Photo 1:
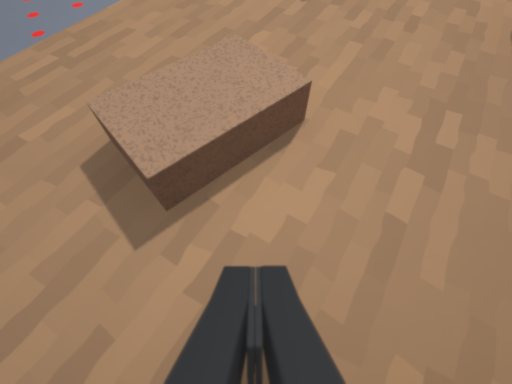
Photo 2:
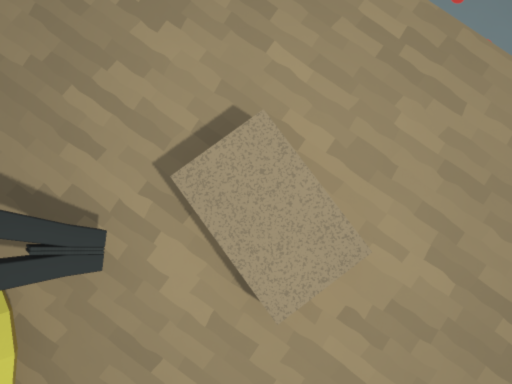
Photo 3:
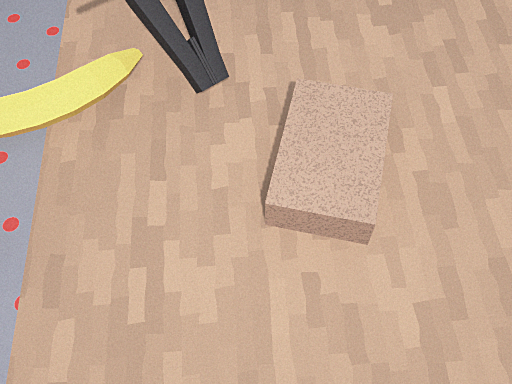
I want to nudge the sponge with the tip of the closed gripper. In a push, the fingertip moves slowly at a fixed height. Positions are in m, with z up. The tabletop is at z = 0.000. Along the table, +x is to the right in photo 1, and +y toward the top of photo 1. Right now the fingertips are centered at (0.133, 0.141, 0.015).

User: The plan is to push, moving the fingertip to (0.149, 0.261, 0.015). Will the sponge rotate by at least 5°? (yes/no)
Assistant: yes

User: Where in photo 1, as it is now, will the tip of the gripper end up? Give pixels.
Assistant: (282, 79)

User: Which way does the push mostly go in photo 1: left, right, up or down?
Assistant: up

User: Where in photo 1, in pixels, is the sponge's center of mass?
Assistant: (206, 111)

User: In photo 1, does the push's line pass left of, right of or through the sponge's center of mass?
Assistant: Right of it

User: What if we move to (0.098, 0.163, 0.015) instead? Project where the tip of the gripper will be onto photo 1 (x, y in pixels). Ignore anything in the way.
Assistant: (168, 230)

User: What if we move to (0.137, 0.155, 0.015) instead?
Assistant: (265, 247)

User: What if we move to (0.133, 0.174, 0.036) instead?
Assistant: (255, 176)

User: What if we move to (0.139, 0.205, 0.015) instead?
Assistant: (268, 150)
